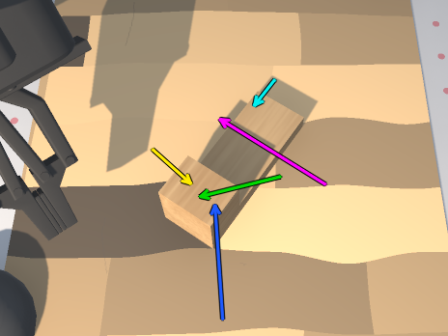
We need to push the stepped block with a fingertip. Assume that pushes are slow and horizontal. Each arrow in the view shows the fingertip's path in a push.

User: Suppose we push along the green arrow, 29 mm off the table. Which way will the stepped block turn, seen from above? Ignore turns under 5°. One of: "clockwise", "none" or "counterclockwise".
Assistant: clockwise
